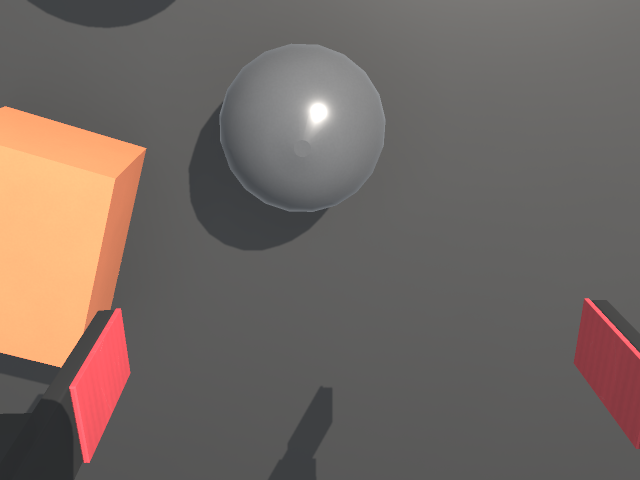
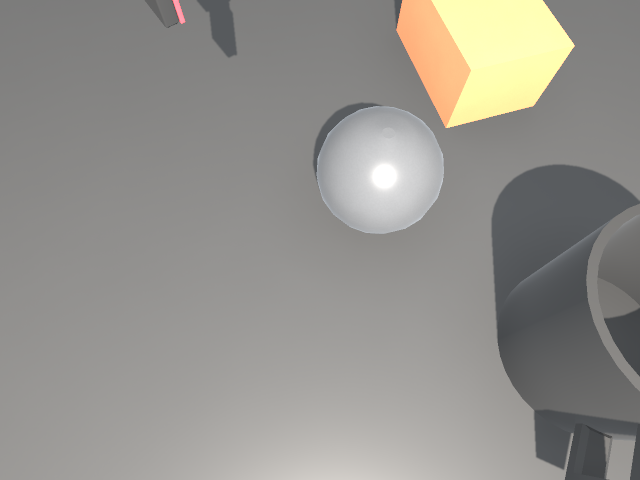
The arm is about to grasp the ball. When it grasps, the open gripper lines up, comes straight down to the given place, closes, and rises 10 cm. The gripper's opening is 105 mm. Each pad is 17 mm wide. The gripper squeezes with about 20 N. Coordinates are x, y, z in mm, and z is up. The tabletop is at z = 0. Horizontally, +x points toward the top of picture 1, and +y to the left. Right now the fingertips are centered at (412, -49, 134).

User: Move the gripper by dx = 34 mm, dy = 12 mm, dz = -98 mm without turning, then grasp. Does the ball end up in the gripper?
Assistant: Yes

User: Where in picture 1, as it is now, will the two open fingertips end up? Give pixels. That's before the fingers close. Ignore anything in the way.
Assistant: (154, 115) and (447, 111)

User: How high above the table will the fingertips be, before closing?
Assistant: 36 mm

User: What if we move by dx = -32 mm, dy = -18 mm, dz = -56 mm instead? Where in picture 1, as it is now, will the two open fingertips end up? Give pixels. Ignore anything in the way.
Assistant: (236, 336) and (548, 330)

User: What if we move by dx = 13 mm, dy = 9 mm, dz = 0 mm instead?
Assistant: (80, 292) and (548, 283)

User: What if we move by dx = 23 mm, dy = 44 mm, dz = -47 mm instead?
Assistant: (7, 188) and (372, 181)

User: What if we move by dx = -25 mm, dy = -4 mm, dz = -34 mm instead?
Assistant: (181, 354) and (533, 346)

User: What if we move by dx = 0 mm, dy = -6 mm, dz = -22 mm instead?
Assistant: (172, 296) and (566, 288)
